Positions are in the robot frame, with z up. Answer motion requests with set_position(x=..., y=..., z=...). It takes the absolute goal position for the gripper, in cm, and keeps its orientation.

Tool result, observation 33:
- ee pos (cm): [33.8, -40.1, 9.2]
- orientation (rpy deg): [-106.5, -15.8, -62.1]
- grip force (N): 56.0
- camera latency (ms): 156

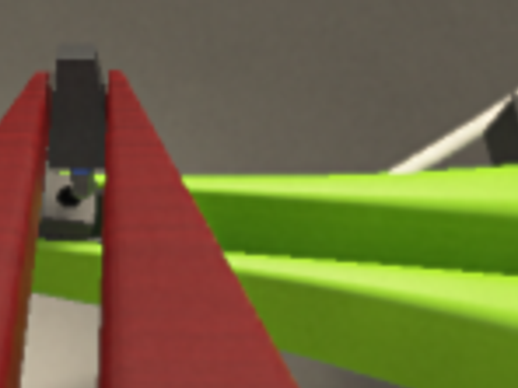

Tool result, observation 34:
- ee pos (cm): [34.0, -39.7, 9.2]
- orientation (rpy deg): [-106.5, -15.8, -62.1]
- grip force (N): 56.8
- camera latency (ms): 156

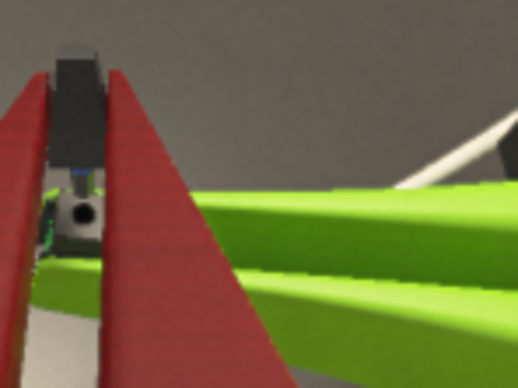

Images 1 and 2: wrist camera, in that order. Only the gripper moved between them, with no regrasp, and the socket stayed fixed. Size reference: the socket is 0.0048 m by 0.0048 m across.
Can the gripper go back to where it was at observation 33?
set_position(x=33.8, y=-40.1, z=9.2)
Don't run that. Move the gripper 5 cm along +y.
set_position(x=34.0, y=-34.7, z=9.2)
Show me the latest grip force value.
56.8 N
